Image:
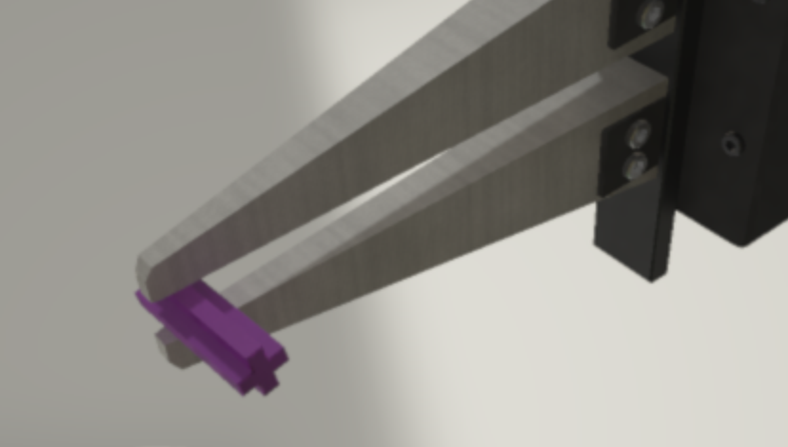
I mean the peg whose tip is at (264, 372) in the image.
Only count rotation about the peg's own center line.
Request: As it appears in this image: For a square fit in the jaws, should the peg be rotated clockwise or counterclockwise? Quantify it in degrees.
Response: Clockwise, 9°
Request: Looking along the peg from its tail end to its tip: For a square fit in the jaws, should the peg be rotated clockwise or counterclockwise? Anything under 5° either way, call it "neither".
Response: Counterclockwise
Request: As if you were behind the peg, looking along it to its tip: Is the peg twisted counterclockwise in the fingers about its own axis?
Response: No
